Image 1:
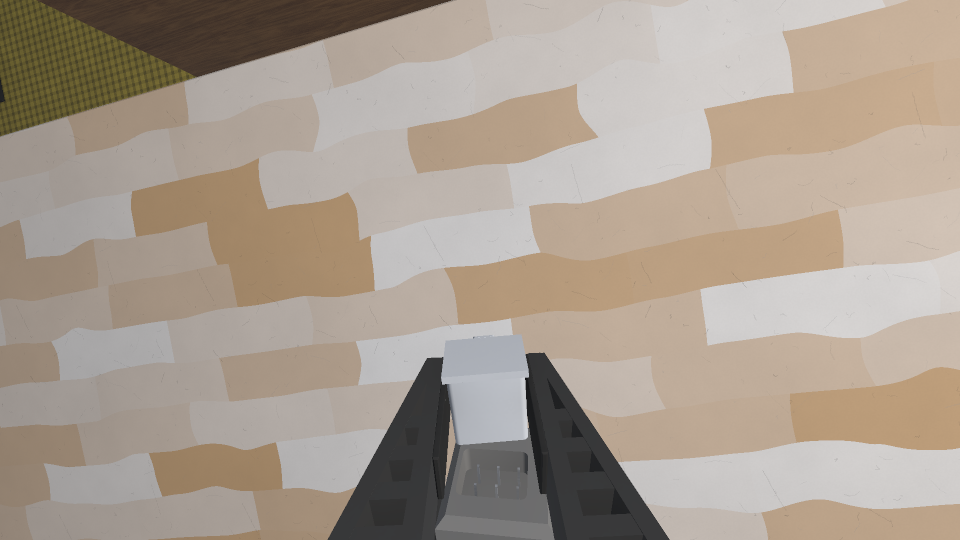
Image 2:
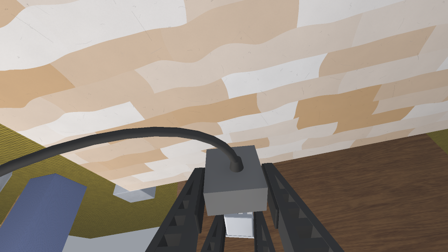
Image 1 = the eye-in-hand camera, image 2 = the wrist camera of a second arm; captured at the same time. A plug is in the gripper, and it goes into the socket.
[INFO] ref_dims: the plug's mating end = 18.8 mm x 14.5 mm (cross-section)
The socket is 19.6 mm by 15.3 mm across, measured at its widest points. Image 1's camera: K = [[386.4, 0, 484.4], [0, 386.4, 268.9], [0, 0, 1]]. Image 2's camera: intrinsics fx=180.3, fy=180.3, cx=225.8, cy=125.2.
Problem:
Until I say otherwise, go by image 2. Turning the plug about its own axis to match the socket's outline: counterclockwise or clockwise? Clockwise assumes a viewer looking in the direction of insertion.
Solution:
Clockwise
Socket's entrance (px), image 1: [493, 472]
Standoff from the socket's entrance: 17.5 mm
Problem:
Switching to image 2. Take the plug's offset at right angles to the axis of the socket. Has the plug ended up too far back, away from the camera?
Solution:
Yes
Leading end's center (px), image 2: [238, 207]
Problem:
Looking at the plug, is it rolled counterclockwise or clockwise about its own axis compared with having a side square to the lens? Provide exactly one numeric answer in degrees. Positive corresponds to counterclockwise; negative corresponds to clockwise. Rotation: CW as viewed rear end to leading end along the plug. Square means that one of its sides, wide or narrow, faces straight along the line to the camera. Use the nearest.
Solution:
7
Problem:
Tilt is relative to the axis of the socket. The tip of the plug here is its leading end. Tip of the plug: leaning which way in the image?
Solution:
Left
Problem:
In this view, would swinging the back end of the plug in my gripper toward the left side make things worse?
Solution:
No
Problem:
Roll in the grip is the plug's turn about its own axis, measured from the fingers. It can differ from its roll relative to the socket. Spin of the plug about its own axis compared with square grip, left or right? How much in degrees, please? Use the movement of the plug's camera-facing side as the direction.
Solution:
0°
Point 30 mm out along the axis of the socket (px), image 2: [239, 221]
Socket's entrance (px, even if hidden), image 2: [238, 191]
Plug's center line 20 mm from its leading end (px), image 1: [484, 361]
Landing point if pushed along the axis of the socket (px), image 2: [237, 189]
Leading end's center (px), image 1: [490, 421]
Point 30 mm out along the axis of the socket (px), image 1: [487, 390]
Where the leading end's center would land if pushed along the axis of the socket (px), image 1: [493, 466]
